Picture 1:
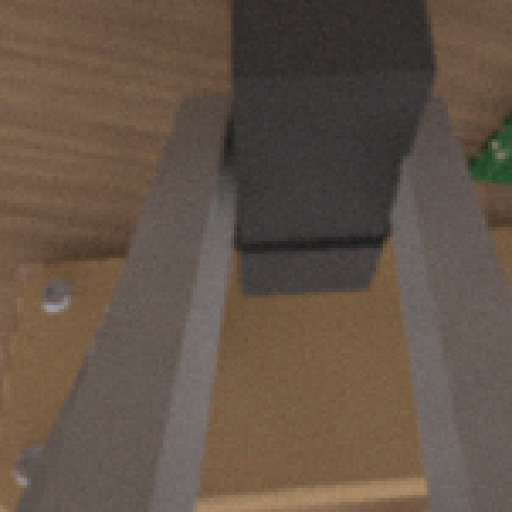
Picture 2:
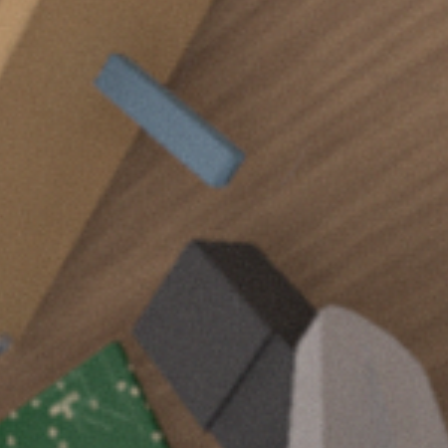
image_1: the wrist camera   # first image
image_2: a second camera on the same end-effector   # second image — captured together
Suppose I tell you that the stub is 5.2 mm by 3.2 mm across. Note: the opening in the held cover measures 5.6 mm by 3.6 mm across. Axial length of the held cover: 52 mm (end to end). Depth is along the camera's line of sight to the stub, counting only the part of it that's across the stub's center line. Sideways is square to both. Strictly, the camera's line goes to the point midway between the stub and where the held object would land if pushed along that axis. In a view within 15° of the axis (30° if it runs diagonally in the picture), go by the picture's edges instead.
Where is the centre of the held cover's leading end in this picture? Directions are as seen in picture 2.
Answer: [194, 285]

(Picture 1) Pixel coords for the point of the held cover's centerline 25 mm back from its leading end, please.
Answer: [312, 151]

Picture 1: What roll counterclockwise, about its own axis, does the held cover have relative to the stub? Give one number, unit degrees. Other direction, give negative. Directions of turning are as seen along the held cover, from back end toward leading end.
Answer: -0.8

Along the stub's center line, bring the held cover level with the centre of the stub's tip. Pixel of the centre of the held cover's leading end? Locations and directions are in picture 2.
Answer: [176, 268]

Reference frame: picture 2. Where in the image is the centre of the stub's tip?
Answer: [232, 173]

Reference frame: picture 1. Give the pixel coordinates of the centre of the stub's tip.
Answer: [175, 263]

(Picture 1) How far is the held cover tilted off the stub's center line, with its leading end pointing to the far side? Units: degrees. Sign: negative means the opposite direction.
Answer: 10.9

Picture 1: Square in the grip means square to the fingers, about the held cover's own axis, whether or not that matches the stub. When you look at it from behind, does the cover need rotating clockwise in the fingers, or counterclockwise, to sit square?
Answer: clockwise

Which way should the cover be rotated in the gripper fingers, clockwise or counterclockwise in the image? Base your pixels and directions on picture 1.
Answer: Clockwise

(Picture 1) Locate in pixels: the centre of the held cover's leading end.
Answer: [303, 234]

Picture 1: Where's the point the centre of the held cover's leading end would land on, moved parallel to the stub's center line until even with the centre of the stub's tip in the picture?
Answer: [303, 248]

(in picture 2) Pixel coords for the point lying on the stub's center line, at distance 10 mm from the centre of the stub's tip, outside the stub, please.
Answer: [290, 222]

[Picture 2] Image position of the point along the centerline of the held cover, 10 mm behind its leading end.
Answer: [240, 340]

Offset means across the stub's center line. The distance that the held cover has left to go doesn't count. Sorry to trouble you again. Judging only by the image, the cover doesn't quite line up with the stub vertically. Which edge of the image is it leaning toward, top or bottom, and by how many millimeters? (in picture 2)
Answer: Bottom, 13 mm

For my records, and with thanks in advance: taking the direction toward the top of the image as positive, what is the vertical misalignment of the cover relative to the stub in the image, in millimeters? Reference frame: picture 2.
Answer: -13 mm

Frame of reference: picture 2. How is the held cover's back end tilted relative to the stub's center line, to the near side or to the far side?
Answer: near side

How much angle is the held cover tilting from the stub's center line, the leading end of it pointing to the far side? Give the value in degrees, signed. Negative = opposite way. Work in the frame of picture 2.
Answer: 9.7
